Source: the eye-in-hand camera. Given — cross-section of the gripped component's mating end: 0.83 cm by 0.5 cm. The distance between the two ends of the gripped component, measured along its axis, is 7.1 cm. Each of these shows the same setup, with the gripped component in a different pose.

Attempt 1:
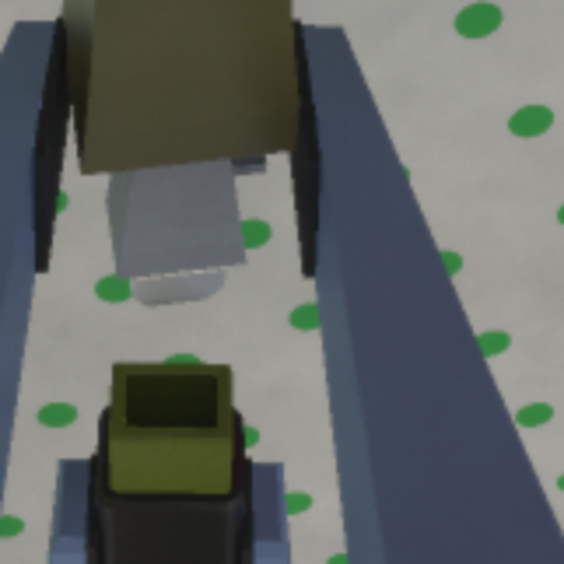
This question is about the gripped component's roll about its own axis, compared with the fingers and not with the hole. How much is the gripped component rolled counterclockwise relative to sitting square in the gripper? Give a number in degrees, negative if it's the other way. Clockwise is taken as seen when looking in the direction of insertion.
10

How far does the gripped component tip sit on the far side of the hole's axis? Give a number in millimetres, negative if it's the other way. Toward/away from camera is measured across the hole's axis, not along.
1.9

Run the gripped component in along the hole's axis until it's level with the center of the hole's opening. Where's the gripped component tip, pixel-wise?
[172, 381]

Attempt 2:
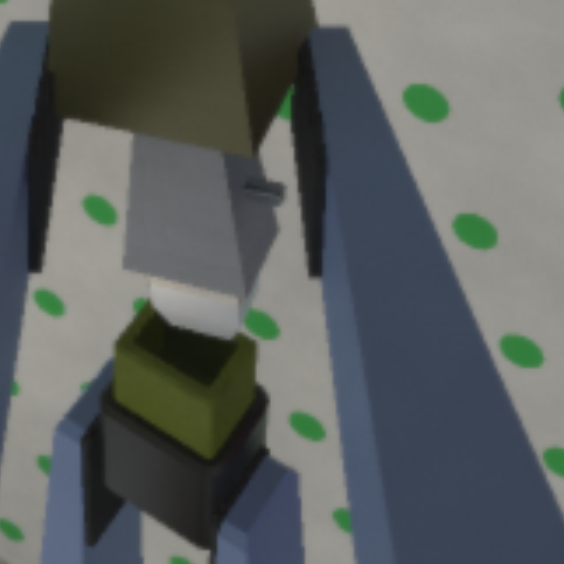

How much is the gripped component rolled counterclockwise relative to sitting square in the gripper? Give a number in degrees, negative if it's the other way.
-21

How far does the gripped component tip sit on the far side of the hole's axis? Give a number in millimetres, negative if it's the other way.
-5.7

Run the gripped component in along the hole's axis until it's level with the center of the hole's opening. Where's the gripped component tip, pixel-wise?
[205, 398]

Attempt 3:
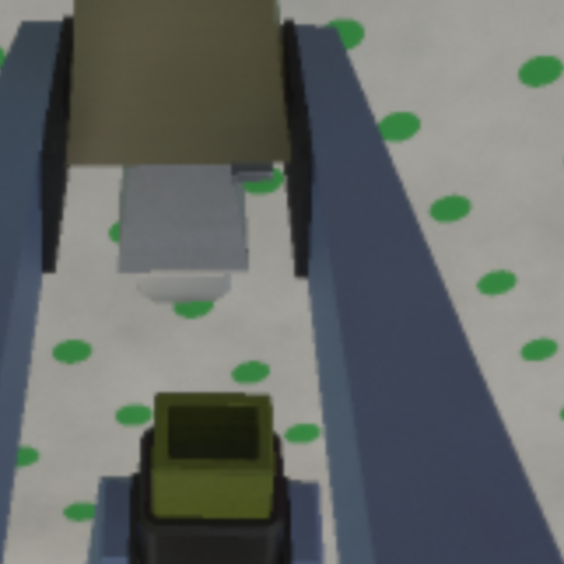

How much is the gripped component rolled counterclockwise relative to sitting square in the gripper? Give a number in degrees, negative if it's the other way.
1

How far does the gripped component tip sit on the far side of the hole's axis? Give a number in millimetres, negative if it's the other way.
3.2

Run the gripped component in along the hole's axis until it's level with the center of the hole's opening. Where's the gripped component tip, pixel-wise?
[182, 398]

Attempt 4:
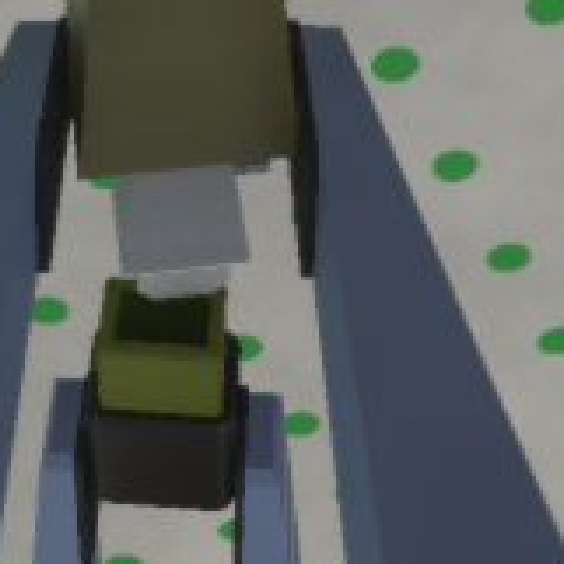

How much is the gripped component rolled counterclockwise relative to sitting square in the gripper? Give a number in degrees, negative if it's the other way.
8

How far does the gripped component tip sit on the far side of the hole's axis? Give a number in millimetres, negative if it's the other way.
-0.1

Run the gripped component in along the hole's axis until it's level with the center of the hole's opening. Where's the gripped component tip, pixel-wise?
[181, 317]

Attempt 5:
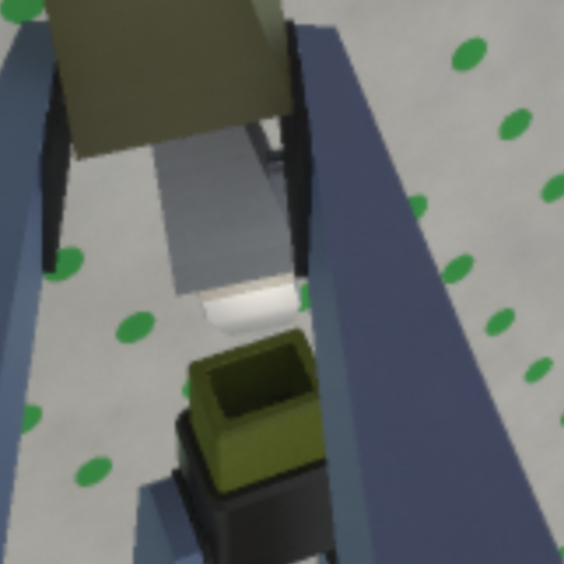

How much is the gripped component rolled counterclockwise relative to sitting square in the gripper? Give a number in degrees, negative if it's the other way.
2

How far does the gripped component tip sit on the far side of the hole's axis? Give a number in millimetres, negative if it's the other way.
-1.3

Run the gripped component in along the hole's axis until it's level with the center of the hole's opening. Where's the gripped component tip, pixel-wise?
[260, 392]

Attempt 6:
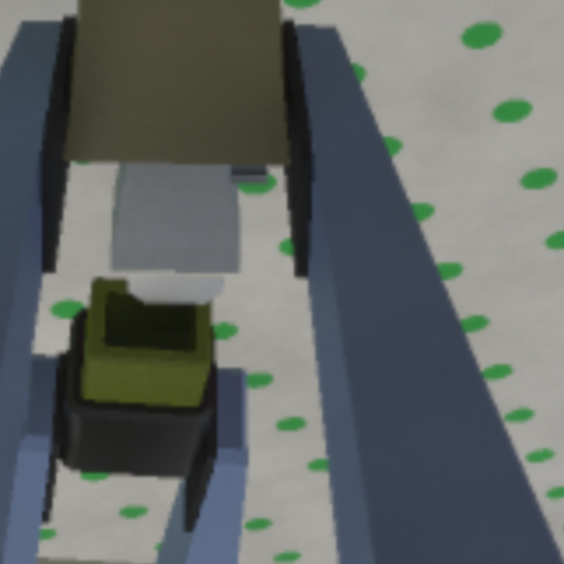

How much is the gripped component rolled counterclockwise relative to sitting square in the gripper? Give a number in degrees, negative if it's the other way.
0

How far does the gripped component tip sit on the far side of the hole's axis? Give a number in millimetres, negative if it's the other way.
-0.9

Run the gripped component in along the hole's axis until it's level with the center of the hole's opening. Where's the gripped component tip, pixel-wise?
[164, 332]

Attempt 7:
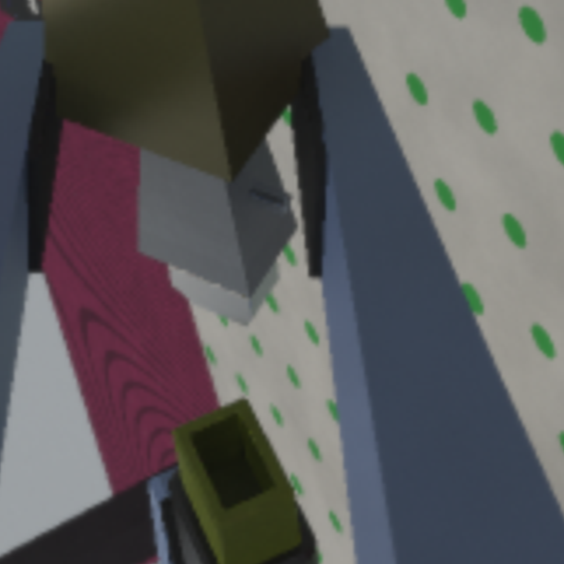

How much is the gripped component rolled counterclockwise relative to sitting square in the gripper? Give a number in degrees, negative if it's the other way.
-32

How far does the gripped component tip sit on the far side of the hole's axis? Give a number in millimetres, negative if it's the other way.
0.5

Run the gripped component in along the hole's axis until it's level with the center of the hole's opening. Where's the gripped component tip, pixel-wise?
[252, 450]

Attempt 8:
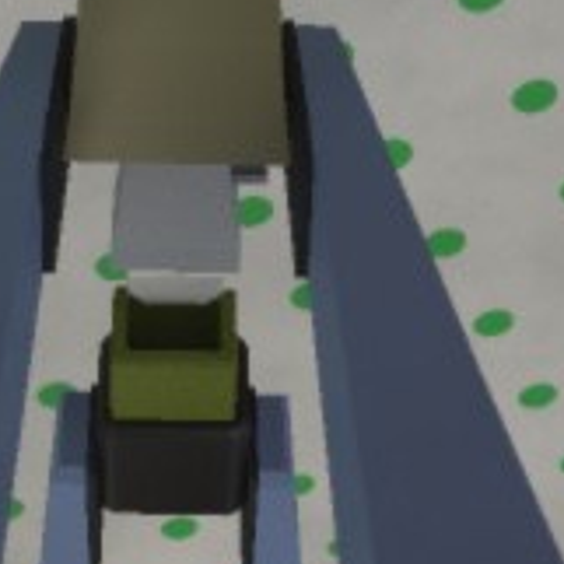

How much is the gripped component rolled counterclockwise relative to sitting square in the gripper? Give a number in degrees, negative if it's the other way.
0

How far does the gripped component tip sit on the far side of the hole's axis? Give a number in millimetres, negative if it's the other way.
0.0

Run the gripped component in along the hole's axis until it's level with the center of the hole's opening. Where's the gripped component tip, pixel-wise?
[174, 323]
